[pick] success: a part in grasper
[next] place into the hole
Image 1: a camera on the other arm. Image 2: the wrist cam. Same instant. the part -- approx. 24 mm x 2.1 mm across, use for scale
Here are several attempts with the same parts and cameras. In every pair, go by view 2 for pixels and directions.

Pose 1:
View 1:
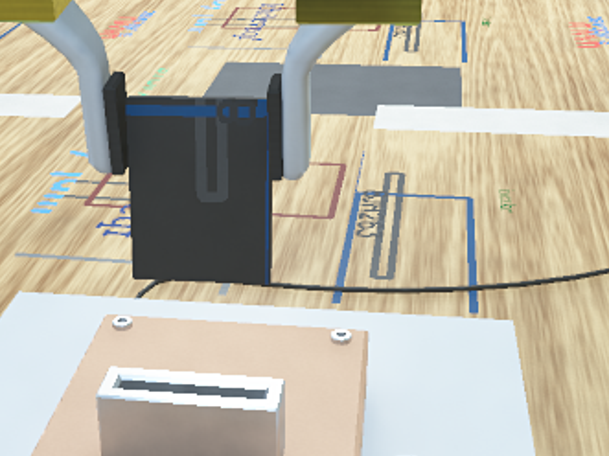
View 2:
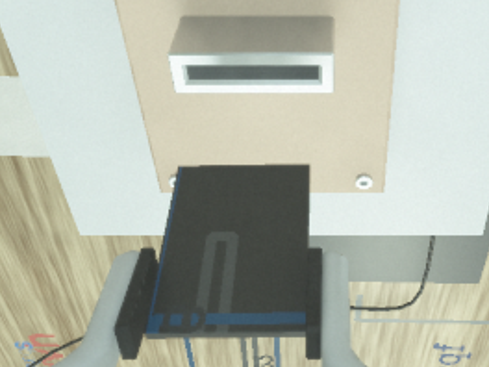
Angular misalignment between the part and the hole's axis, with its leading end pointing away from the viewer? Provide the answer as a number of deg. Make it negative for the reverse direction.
-6

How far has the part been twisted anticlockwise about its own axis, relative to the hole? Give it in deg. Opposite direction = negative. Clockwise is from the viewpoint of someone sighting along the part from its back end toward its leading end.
1

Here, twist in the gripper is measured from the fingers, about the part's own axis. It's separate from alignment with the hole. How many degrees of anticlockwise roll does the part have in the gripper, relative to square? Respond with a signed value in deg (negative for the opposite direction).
1

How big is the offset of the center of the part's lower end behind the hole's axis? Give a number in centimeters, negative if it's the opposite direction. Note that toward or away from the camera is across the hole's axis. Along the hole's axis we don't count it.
0.97

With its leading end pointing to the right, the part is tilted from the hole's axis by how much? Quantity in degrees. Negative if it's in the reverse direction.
-1

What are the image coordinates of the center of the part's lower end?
[244, 167]

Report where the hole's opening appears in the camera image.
[252, 74]

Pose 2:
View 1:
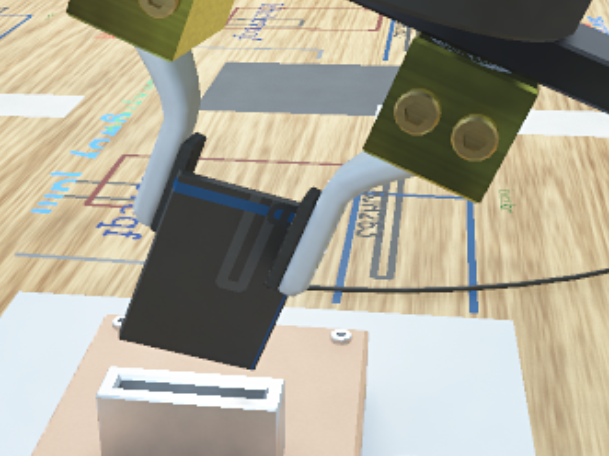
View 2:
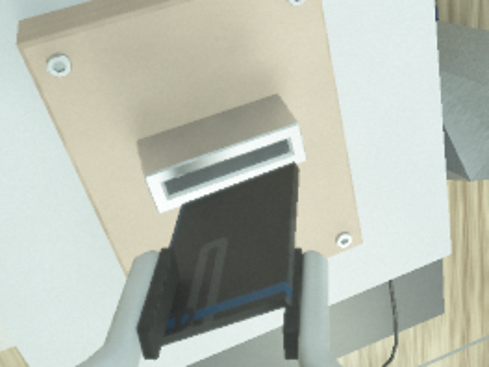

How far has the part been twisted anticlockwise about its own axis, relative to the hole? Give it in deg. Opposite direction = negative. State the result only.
16

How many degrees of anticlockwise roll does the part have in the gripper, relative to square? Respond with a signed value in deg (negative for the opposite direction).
25

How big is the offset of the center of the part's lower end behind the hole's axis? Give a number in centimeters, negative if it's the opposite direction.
-0.03

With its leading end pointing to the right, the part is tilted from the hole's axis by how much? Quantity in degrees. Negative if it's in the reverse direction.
21

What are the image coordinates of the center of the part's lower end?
[239, 186]

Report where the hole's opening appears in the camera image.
[229, 168]

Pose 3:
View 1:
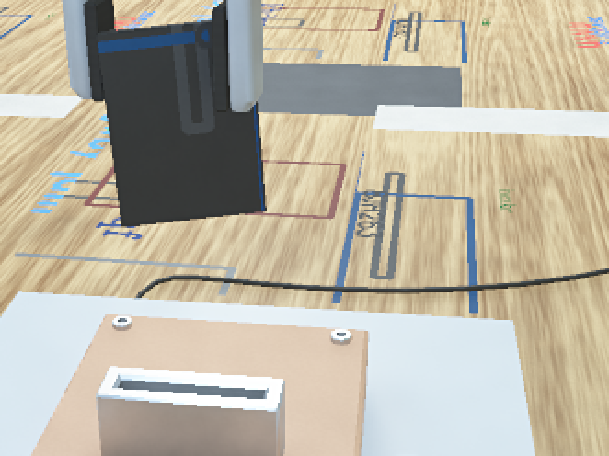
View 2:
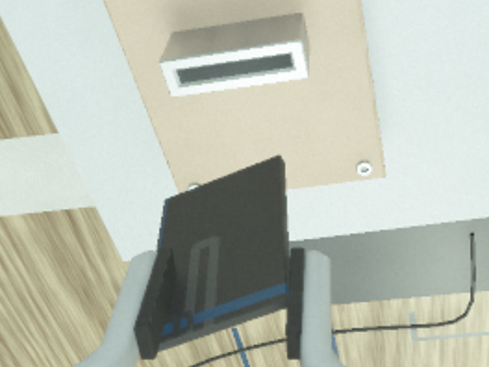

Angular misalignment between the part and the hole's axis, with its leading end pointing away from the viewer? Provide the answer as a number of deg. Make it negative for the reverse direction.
-1

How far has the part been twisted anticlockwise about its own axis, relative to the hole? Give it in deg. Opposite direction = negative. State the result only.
14

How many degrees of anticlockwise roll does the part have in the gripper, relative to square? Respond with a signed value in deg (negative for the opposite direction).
23

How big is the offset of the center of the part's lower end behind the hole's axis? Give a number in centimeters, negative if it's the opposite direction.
0.65

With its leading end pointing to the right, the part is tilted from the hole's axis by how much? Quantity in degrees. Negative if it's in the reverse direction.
-5

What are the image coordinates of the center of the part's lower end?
[224, 180]

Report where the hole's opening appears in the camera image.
[234, 70]

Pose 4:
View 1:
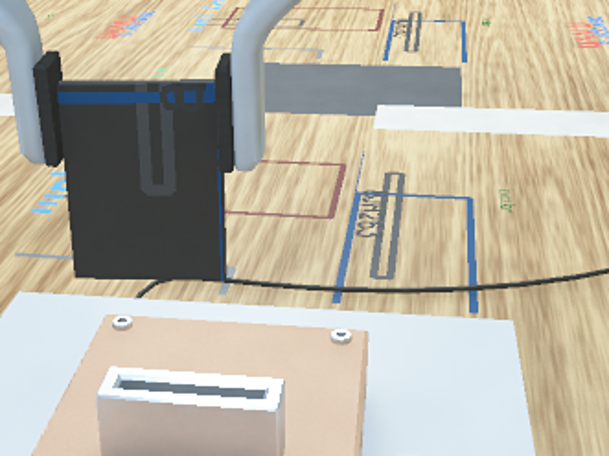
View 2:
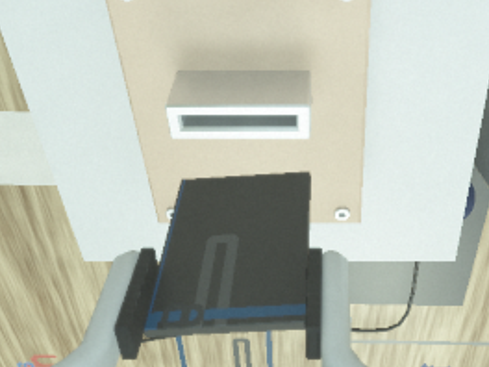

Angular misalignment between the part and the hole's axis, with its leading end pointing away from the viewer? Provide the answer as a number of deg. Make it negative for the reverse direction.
0

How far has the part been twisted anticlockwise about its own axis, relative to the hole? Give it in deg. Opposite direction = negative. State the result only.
5

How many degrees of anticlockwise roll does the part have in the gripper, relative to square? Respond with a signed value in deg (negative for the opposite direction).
5

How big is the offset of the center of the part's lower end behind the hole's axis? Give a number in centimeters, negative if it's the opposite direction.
-0.62

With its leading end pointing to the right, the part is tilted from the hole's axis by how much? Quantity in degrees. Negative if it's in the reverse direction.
0

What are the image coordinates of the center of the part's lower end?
[246, 178]

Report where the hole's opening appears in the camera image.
[238, 123]

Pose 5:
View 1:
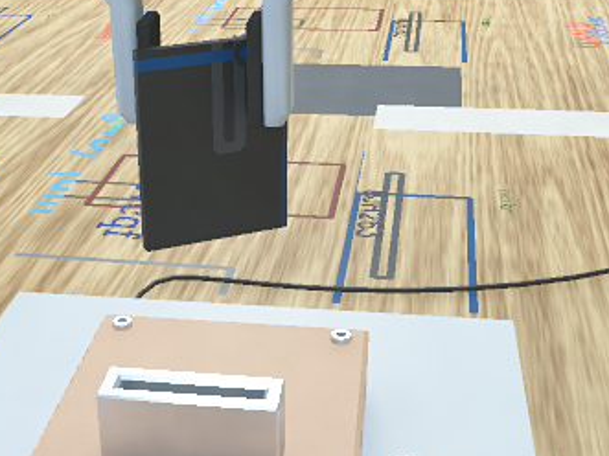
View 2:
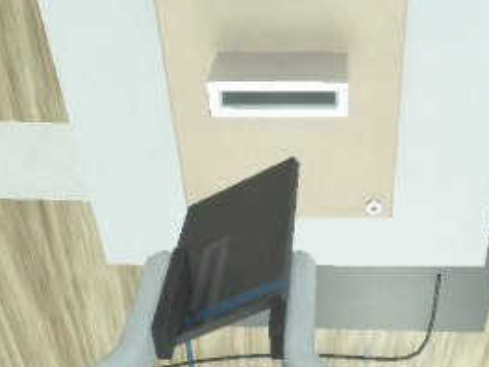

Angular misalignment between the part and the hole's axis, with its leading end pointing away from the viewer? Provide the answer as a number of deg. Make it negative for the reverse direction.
0

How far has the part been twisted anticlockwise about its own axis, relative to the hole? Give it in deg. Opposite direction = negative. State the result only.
31

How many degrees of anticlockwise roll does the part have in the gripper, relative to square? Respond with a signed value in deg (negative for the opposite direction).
31

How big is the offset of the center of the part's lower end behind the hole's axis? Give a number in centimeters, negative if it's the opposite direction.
0.27

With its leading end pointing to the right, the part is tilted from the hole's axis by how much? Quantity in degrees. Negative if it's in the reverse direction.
0

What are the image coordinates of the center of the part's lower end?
[242, 185]

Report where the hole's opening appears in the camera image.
[278, 99]
